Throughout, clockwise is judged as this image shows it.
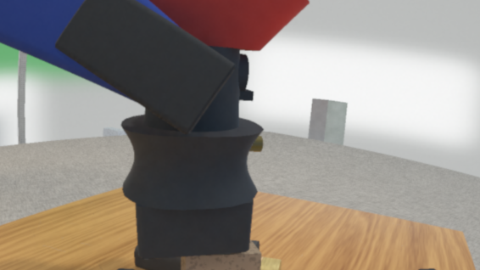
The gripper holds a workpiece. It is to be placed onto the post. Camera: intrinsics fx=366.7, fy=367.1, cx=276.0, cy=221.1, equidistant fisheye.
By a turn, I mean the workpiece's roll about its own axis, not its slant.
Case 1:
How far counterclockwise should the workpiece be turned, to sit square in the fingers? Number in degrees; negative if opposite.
-11
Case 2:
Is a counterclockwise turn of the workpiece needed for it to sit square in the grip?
no
